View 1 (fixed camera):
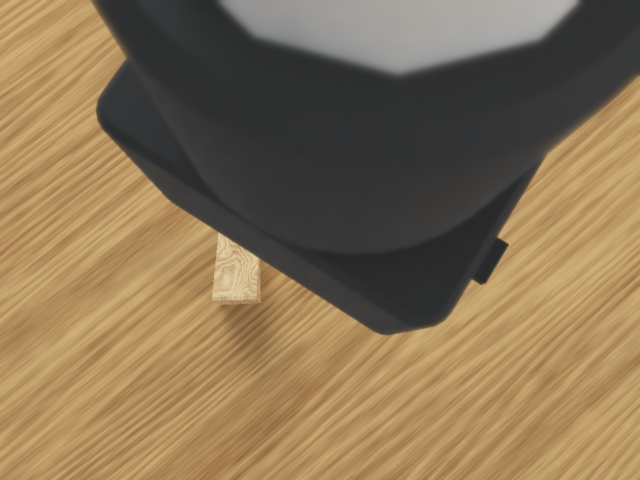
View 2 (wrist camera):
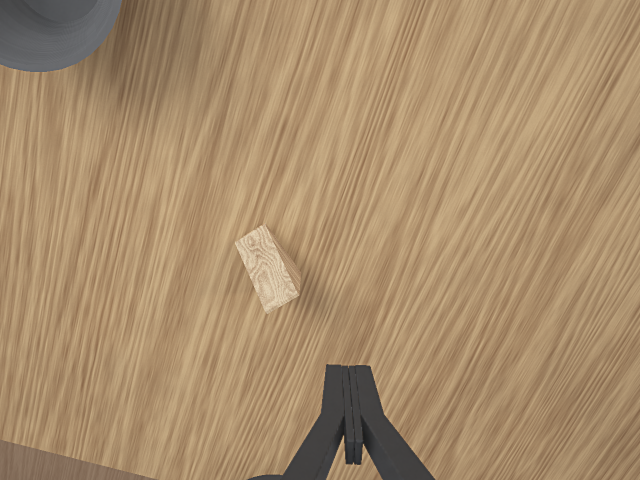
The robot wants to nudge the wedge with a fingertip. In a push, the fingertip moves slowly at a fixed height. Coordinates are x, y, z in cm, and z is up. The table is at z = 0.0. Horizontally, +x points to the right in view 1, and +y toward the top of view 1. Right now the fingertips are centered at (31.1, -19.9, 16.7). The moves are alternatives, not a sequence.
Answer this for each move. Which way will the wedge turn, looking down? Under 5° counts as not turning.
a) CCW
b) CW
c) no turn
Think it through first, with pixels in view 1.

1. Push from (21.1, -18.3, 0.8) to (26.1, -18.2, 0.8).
Center of mass: (238, 276)
Path: (161, 251) to (240, 249)
Looking along the push, its line passes 1.7 cm left of the center of mass.
Pushing on the left turns it clockwise.
Answer: b

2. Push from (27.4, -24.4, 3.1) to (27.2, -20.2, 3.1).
Center of mass: (238, 276)
Path: (257, 349) to (256, 277)
Looking along the push, its line passes 1.2 cm right of the center of mass.
Pushing on the right turns it counterclockwise.
Answer: a

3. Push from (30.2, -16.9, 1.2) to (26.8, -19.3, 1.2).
Center of mass: (238, 276)
Path: (306, 228) to (251, 266)
Looking along the push, its line passes 0.1 cm right of the center of mass.
The fingertip meets that side 33° from head-on, so it slides along it, and the force ends up right of the center of mass.
That turns it counterclockwise.
Answer: a

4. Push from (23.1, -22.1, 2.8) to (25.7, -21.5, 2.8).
Center of mass: (238, 276)
Path: (185, 310) to (230, 300)
Looking along the push, its line passes 1.5 cm right of the center of mass.
Pushing on the right turns it counterclockwise.
Answer: a

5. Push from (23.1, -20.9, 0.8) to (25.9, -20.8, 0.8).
Center of mass: (238, 276)
Path: (191, 292) to (237, 291)
Looking along the push, its line passes 0.9 cm right of the center of mass.
Pushing on the right turns it counterclockwise.
Answer: a
